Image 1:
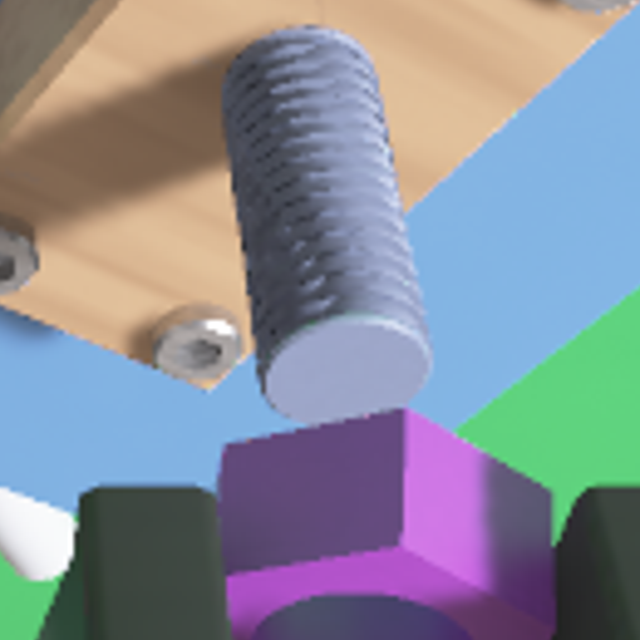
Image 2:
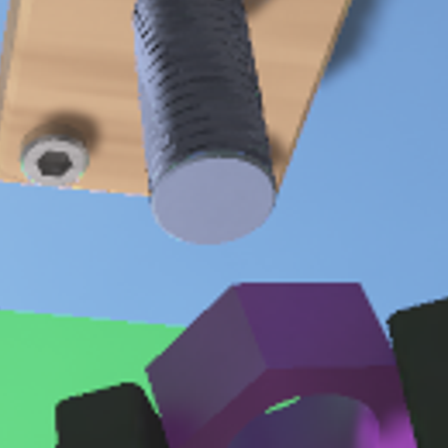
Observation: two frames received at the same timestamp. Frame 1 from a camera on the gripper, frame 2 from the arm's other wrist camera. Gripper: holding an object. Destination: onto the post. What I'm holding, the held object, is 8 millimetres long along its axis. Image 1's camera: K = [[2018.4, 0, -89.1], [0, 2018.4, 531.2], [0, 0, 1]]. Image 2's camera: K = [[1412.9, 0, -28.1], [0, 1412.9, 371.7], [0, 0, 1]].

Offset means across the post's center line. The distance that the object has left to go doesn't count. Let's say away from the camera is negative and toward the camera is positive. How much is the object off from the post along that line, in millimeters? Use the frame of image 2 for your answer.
-4 mm

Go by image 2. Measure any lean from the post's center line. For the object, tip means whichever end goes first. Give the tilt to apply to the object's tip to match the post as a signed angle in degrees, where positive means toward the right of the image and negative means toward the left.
+10°

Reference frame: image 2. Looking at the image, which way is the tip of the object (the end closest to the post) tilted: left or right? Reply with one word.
left

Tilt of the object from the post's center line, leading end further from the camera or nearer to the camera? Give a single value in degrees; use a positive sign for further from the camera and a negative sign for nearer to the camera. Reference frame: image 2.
2

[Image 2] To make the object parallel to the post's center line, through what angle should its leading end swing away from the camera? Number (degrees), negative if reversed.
-2

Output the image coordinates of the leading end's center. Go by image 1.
(369, 518)

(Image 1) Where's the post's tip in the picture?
(346, 377)

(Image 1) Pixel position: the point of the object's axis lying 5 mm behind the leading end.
(365, 598)

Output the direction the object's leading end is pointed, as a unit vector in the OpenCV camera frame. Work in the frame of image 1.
[0.17, -0.80, 0.58]

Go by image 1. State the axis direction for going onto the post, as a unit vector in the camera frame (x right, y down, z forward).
[0.00, -0.81, 0.59]

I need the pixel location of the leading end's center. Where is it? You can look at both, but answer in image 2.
(265, 362)

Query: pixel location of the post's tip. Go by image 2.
(214, 202)

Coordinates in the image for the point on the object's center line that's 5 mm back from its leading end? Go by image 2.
(286, 412)

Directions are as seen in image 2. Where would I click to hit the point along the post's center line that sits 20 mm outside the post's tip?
(242, 404)

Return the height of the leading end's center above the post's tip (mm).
13 mm

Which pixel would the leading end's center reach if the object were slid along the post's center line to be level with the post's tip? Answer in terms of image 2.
(245, 235)

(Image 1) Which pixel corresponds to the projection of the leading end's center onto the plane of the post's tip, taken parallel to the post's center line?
(337, 325)
